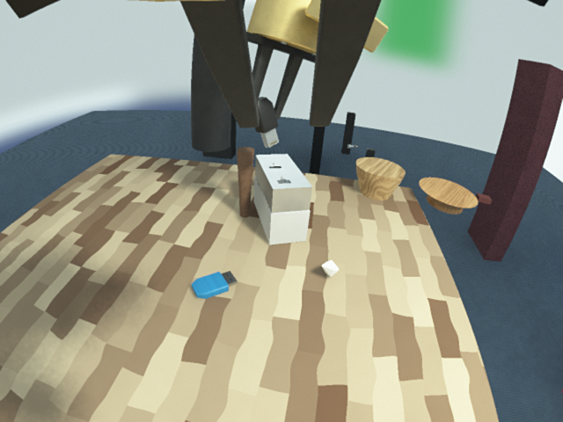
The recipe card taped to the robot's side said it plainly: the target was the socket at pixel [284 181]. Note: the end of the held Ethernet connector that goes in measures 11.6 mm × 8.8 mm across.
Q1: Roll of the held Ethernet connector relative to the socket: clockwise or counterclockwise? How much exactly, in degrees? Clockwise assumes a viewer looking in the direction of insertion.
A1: Unclear from this view: somewhere between 12.0° counterclockwise and 47.0° counterclockwise. A closer look or another angle would help.

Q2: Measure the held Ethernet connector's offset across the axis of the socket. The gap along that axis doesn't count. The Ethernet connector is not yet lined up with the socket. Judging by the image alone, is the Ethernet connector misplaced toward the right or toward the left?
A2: Toward the left

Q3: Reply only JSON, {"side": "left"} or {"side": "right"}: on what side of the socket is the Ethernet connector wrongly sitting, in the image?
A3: {"side": "left"}

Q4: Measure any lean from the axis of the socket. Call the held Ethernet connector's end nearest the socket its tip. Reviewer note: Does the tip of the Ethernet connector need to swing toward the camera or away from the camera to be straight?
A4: The tip needs to swing 5.2° toward the camera.

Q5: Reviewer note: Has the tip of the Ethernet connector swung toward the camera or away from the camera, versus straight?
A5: The tip has swung 5.2° away from the camera.

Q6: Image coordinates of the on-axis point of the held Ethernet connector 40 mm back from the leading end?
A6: [259, 101]

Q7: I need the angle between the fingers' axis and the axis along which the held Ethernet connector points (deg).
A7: 31.2°

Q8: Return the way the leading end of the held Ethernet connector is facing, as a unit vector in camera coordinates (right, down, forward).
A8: [0.24, 0.79, 0.57]

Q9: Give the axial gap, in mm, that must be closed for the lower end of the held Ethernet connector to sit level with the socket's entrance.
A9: 34.7 mm

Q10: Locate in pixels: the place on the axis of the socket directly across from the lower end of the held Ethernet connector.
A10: [286, 145]

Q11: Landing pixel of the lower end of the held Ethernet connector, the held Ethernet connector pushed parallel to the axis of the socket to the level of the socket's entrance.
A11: [269, 180]
